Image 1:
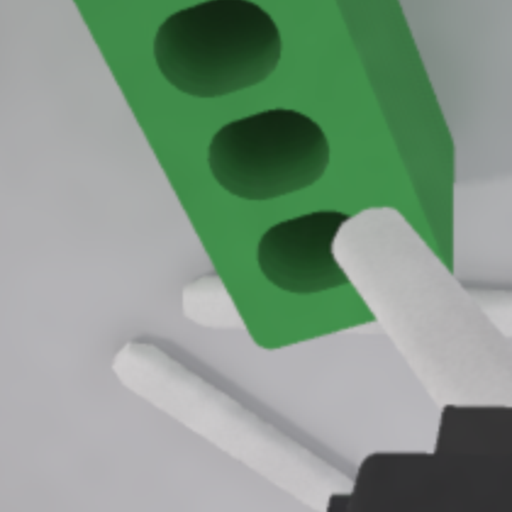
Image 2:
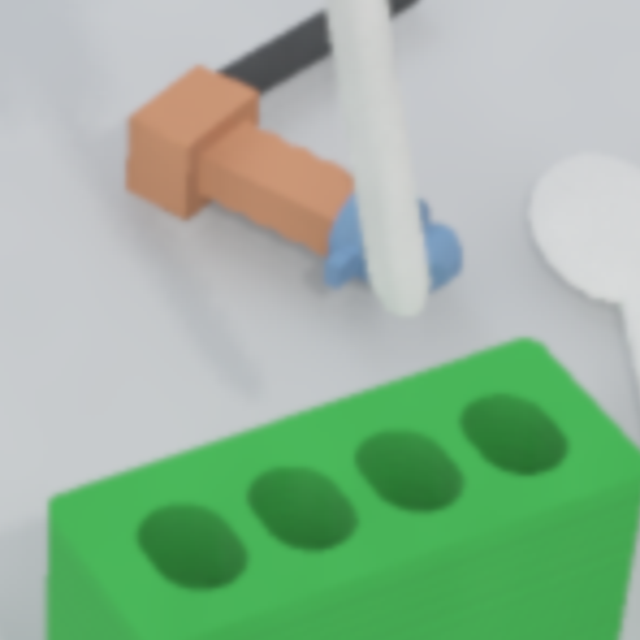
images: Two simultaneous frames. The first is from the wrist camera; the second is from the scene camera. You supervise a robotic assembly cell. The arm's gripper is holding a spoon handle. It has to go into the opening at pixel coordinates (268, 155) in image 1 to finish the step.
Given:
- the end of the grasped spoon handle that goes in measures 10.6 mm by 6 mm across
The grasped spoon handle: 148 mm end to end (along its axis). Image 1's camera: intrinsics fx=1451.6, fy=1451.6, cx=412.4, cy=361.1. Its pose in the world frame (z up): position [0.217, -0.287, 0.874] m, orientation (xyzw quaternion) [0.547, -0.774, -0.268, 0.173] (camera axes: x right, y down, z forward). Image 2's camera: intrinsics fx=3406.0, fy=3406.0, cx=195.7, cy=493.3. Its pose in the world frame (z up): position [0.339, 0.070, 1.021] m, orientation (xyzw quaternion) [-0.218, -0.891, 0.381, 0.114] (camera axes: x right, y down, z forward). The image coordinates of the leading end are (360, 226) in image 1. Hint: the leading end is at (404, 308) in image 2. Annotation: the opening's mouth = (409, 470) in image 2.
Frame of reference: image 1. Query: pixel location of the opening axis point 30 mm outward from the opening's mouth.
(244, 269)

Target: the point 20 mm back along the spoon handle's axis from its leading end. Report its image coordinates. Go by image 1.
(405, 285)

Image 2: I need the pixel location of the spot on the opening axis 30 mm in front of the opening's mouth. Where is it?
(426, 311)

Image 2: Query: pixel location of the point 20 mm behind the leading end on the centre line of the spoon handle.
(383, 179)

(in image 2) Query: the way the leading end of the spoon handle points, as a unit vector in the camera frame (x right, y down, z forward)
[0.17, 0.89, 0.42]

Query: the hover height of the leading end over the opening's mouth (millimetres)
18.5 mm

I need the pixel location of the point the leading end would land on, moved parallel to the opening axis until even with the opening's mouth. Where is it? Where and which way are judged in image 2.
(394, 404)

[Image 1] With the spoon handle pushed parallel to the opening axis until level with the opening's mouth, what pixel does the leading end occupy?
(367, 159)

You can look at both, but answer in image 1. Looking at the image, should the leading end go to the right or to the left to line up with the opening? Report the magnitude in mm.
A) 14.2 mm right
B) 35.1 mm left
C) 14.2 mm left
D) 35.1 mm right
C

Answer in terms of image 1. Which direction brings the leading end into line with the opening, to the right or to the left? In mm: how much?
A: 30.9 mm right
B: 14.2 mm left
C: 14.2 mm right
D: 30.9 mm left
B

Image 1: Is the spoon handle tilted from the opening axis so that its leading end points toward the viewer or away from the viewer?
Away

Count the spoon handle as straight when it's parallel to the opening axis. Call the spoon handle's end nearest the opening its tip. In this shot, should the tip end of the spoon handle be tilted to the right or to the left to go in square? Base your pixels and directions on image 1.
It should be tilted to the right.

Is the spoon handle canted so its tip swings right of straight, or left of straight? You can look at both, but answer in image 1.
Left

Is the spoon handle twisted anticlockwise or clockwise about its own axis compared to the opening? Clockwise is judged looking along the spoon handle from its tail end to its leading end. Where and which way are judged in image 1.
Anticlockwise
